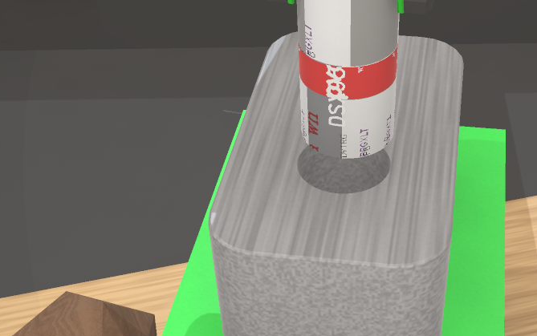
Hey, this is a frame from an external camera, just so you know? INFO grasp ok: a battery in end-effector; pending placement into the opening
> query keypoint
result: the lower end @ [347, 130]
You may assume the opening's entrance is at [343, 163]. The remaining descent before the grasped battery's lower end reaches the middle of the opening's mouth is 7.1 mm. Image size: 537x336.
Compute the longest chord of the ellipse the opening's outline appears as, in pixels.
93 px
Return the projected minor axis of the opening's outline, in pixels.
58 px
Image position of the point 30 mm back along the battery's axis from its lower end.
[348, 13]
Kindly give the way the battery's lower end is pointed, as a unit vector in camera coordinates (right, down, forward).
[0.00, 0.72, 0.69]
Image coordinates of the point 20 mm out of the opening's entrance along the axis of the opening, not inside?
[343, 90]
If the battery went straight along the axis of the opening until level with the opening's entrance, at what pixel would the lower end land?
[347, 155]
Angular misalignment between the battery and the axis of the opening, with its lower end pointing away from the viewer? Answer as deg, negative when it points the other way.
1
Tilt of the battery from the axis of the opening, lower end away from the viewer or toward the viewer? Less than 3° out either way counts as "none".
none
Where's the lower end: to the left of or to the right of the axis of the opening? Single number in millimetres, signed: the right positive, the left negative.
0.9
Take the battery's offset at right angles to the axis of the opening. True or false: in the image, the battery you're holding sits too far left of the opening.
False
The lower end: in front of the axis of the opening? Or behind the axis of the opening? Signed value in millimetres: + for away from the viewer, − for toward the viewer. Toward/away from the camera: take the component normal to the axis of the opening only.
2.9
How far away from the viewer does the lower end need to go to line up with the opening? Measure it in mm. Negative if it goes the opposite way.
-2.9
